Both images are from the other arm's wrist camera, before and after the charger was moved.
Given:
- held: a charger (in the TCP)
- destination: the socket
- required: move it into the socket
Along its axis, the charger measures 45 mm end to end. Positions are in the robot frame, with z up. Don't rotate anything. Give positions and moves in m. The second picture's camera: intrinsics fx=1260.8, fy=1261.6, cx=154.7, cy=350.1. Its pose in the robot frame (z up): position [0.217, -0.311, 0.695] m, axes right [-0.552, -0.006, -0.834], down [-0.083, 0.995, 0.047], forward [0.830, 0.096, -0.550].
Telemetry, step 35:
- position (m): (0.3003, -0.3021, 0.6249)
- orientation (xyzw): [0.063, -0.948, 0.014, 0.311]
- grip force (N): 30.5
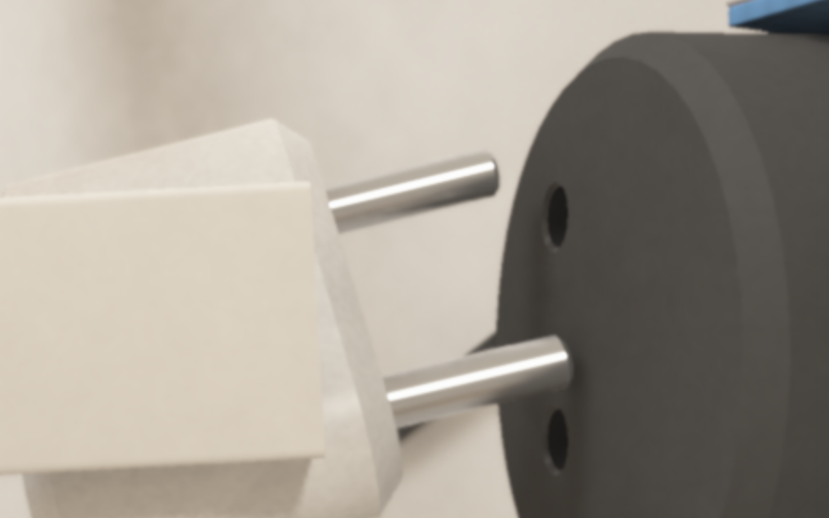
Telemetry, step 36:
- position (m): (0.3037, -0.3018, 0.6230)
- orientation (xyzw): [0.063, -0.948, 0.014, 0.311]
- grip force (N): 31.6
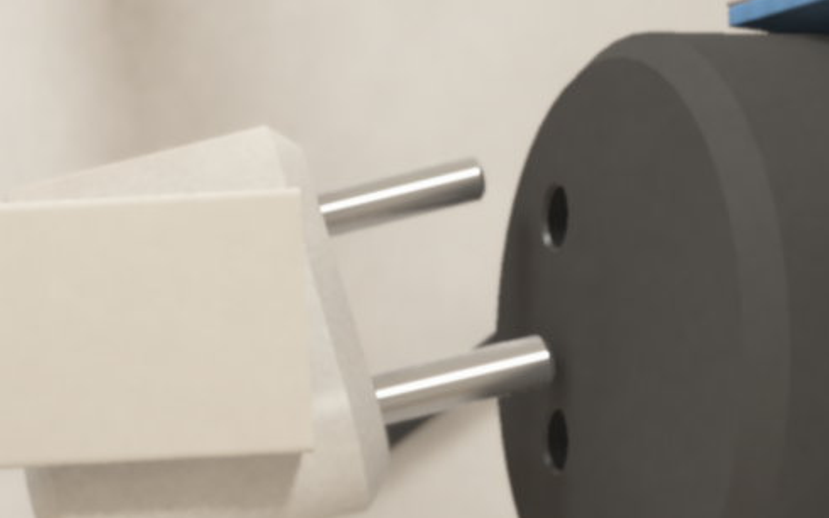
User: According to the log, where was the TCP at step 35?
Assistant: (0.3003, -0.3021, 0.6249)
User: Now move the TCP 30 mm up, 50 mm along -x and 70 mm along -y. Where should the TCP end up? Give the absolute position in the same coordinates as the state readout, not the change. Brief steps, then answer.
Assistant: Now at (0.3037, -0.3018, 0.6230)
Move by (-0.0500, -0.0700, 0.0300)
x: 0.3037 - 0.0500 = 0.2537
y: -0.3018 - 0.0700 = -0.3718
z: 0.6230 + 0.0300 = 0.6530
Answer: (0.2537, -0.3718, 0.6530)
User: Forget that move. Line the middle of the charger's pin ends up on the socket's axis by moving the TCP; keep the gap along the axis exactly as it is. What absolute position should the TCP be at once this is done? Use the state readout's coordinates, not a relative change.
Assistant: (0.3004, -0.2965, 0.6249)
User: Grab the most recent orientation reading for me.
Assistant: [0.063, -0.948, 0.014, 0.311]
